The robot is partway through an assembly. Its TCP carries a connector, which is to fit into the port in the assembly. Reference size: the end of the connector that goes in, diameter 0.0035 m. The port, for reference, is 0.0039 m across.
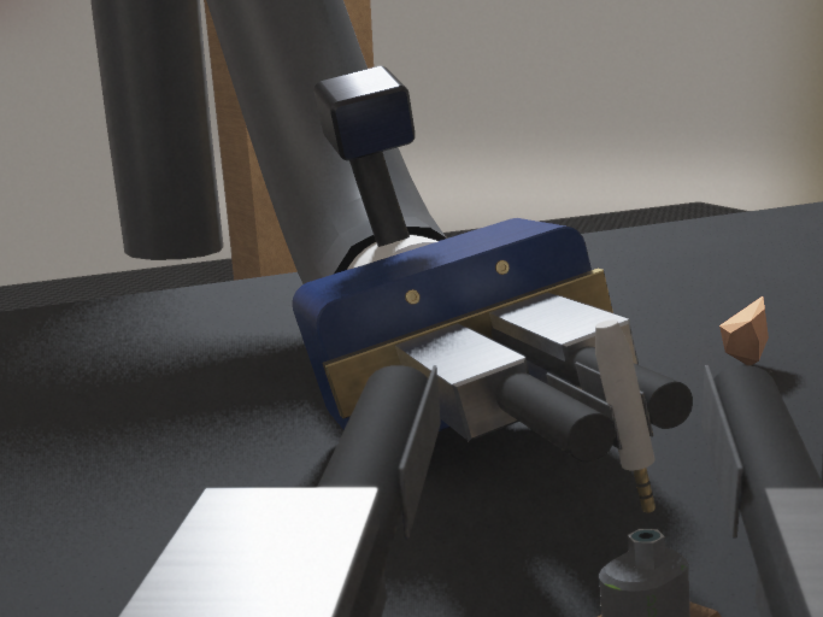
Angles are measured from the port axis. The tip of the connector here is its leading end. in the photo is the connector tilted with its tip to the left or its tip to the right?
right

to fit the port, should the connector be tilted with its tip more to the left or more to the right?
left

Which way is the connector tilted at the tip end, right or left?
Right

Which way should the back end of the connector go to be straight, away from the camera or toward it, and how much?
Away from the camera, 4.7 degrees.

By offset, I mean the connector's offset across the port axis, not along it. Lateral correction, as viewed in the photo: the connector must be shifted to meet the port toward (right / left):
Left

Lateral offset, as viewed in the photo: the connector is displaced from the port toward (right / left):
Right

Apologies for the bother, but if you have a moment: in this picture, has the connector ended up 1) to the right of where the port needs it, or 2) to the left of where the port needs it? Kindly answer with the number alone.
1

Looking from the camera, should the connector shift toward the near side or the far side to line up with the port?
Far side

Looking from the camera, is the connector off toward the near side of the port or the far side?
Near side

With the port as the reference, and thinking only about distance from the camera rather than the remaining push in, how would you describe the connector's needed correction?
Further from the camera
